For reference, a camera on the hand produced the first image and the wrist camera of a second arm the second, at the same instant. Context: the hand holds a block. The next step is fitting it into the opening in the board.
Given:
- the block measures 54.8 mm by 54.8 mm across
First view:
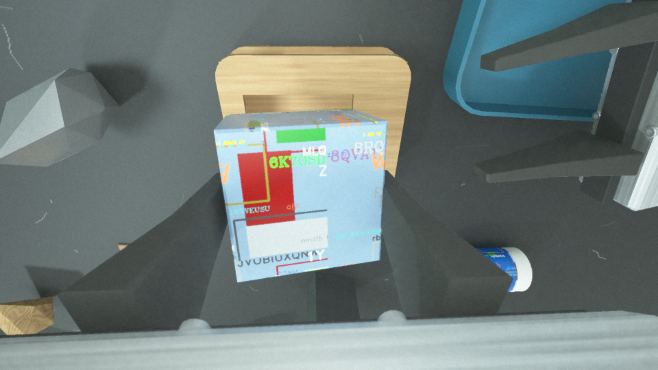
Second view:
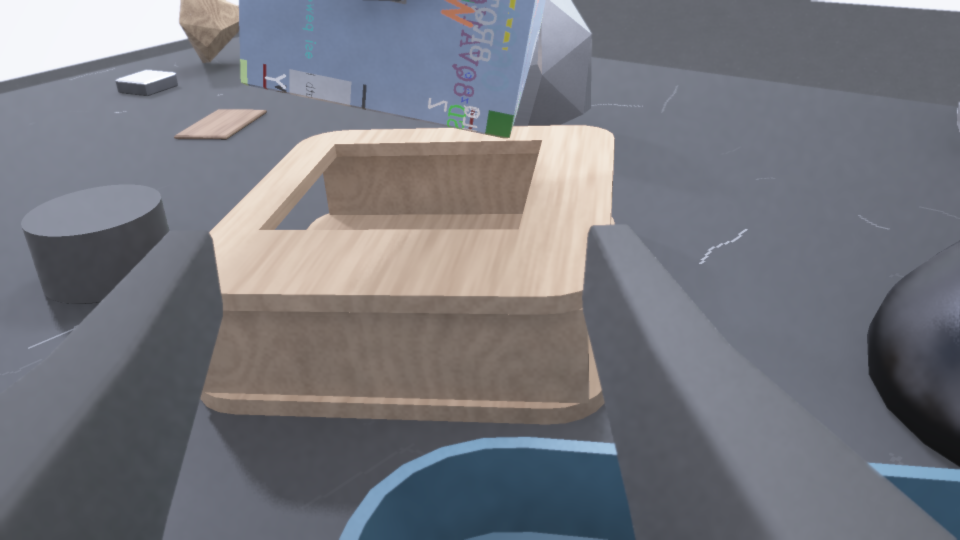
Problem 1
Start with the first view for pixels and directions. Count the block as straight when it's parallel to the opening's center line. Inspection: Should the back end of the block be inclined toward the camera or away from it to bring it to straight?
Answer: The back end should be inclined 15° away from the camera.

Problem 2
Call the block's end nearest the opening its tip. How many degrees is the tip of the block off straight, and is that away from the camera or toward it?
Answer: 15°, away from the camera

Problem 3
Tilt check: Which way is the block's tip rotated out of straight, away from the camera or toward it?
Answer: The tip is rotated 15° away from the camera.

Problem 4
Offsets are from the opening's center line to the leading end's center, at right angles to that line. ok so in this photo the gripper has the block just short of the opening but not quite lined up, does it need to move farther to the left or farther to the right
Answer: farther to the right

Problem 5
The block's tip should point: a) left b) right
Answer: b

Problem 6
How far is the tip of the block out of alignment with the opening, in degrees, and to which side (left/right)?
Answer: 8 degrees, left

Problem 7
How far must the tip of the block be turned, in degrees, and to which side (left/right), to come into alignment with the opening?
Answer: 8 degrees, right
